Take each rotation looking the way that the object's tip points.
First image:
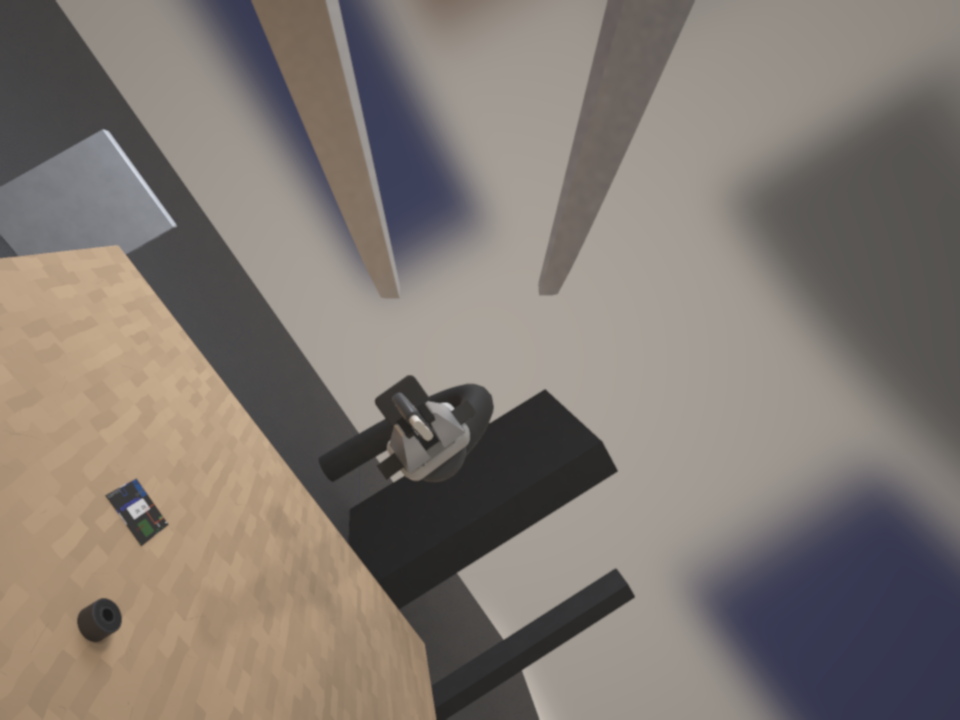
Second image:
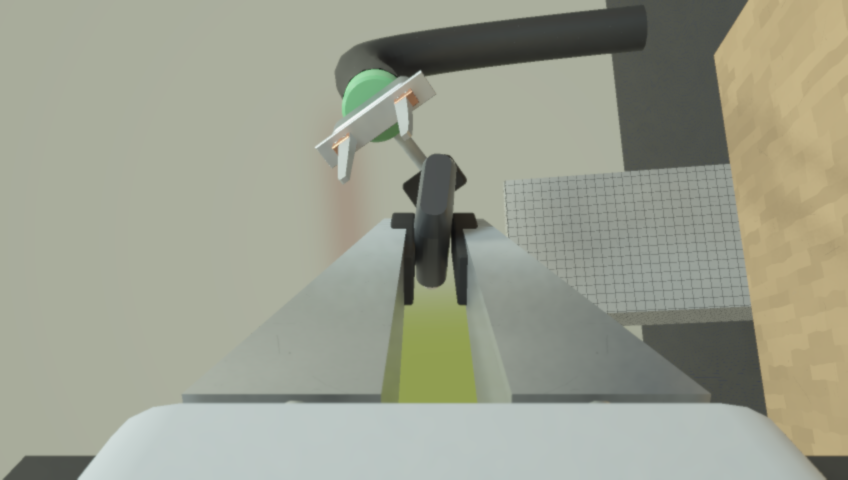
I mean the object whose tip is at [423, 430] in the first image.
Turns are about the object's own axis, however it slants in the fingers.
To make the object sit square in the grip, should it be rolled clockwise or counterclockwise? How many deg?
counterclockwise, 6°
